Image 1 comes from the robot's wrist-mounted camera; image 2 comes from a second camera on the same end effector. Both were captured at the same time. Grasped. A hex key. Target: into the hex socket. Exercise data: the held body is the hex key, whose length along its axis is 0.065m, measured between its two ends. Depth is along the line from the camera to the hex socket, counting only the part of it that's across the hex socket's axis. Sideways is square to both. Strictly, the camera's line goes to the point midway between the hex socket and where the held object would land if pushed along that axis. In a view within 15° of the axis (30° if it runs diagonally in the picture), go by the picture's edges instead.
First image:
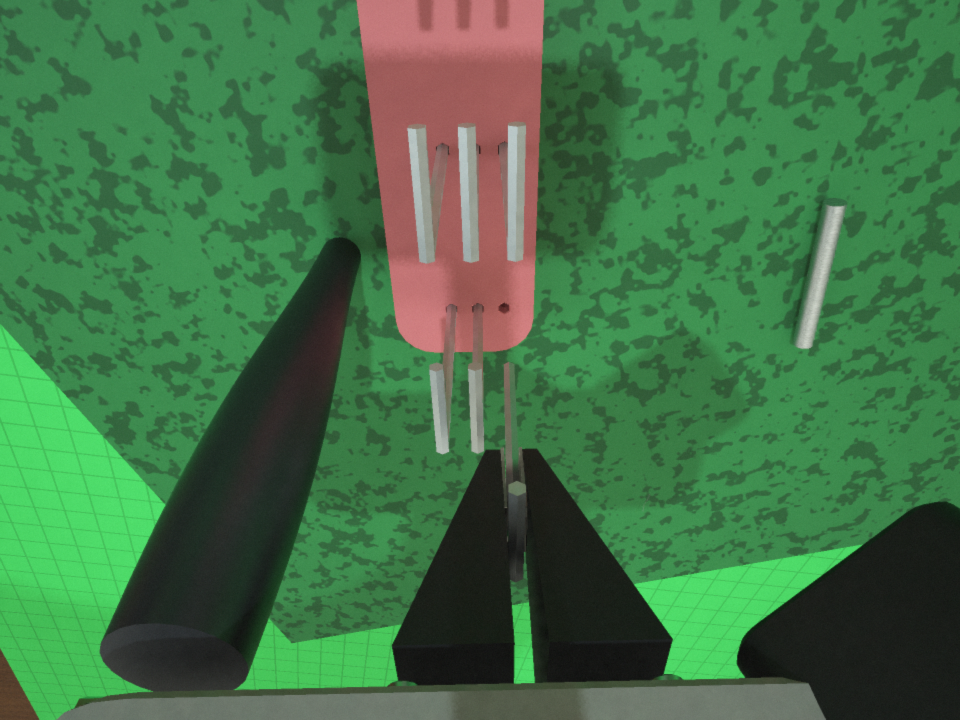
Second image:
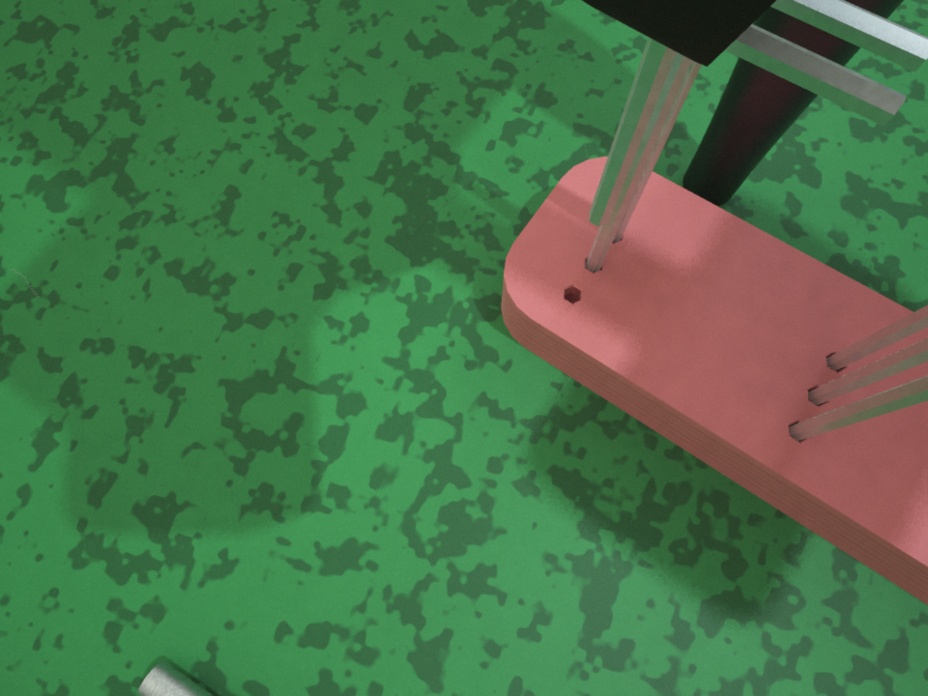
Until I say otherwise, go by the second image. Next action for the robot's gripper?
It's lined up and straight, so slide it straight in.
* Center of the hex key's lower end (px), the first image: (508, 366)
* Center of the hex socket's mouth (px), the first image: (504, 308)
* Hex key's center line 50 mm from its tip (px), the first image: (513, 513)
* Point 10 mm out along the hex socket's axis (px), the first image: (505, 326)
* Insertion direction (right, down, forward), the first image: [0.00, -0.59, 0.81]
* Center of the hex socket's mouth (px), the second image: (572, 294)
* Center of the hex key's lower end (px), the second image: (598, 218)
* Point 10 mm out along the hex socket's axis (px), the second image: (581, 272)
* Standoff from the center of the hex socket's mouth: 29.3 mm
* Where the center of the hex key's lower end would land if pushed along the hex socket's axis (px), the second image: (570, 294)
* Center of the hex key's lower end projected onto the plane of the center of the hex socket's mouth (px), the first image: (505, 309)

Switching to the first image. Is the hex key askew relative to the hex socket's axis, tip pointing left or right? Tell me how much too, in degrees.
Right, 1 deg
